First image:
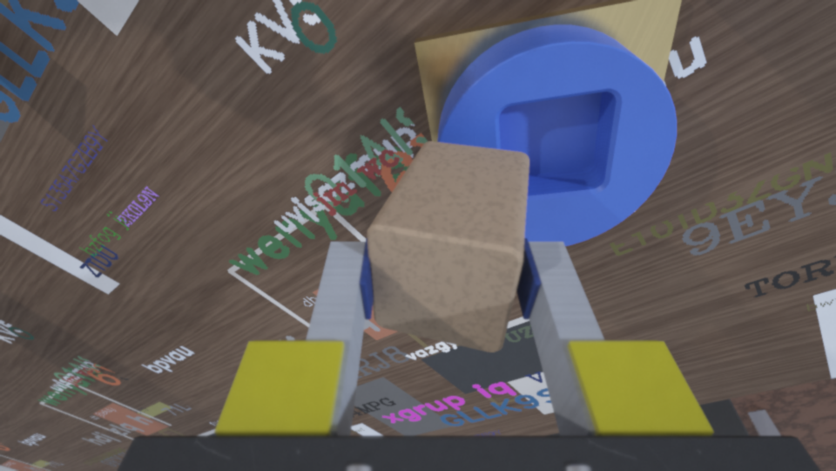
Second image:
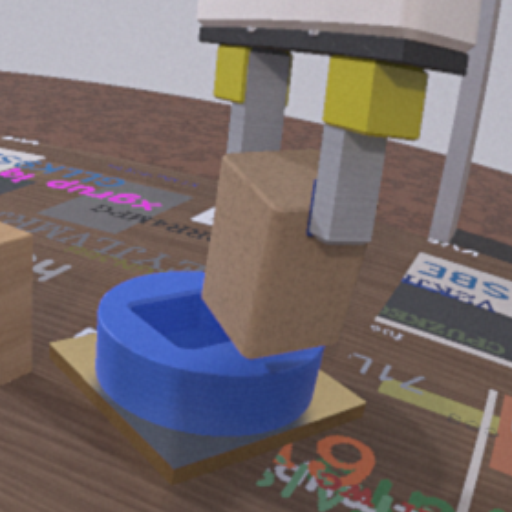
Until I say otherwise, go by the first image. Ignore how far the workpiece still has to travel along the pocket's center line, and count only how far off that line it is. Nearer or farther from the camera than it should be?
farther

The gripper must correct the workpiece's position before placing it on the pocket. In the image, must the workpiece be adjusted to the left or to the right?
To the right

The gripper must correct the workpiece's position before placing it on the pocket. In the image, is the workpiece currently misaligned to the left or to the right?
To the left

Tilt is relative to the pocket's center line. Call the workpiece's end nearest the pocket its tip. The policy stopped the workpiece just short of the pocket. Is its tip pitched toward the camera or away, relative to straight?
Its tip is pitched away from the camera.

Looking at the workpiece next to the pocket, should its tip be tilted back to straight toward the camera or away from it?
Its tip should be tilted back toward the camera.

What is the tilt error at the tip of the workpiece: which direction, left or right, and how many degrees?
Right, 8.4°

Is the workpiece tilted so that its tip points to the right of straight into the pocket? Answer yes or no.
yes

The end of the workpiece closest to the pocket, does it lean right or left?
It leans right.

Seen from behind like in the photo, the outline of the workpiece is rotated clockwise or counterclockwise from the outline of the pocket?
clockwise

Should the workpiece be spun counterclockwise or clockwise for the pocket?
Counterclockwise

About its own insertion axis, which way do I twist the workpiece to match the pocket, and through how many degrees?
Counterclockwise, through 11.0 degrees.
